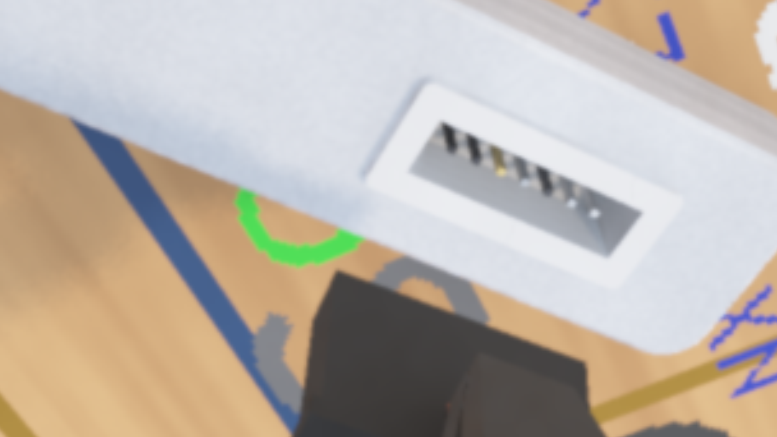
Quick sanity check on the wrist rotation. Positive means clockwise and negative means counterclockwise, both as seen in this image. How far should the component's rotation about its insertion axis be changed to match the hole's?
6.5°

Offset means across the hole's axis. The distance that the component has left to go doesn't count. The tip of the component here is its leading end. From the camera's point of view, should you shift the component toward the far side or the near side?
The far side

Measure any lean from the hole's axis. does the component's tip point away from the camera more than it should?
yes

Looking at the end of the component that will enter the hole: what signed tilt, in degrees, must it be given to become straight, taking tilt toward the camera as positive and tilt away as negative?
4.6°

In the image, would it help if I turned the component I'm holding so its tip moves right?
No

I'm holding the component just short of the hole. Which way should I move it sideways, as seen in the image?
Right.
